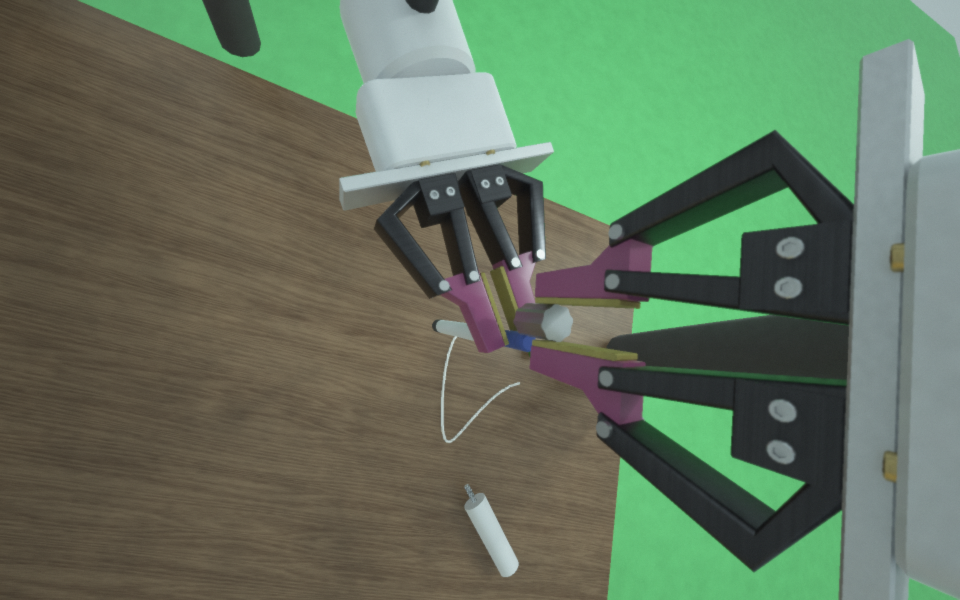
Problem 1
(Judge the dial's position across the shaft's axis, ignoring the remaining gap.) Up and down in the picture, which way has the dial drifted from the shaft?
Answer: Up

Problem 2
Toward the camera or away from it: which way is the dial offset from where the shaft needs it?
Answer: Toward

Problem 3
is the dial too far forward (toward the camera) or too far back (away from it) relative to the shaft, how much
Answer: too far forward, 3.5 mm
